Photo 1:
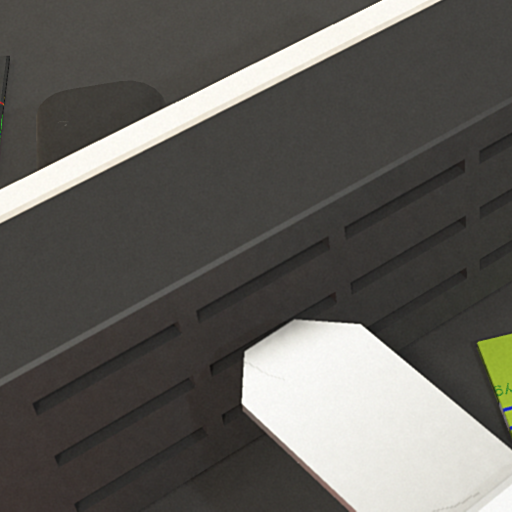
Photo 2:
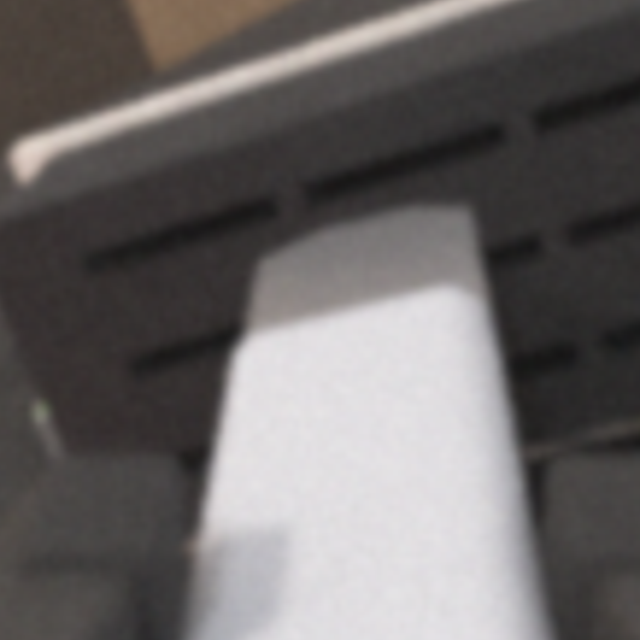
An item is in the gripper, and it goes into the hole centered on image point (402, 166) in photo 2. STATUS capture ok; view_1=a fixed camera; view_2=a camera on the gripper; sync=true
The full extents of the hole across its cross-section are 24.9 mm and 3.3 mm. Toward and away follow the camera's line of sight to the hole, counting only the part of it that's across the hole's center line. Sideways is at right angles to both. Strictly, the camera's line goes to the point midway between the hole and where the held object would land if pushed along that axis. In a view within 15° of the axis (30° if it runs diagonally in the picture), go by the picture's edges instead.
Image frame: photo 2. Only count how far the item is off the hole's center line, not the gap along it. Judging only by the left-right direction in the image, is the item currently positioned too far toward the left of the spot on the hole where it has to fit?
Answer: Yes
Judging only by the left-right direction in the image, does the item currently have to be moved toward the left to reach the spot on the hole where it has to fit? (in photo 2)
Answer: No
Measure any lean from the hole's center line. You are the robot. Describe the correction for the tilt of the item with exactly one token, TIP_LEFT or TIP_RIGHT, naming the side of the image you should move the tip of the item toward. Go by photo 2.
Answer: TIP_RIGHT
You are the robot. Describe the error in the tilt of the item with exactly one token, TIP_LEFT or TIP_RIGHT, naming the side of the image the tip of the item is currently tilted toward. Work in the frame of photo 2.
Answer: TIP_LEFT
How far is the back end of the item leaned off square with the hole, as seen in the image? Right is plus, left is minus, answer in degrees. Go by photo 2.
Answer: 5°
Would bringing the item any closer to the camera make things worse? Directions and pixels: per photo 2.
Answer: No
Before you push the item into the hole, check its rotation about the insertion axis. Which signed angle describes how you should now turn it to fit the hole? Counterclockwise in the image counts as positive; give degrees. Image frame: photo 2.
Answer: +5°
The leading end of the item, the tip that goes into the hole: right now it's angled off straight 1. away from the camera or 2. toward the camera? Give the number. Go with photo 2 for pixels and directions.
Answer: 1
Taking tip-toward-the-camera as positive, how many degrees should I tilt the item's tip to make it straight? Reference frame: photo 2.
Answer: 4 degrees
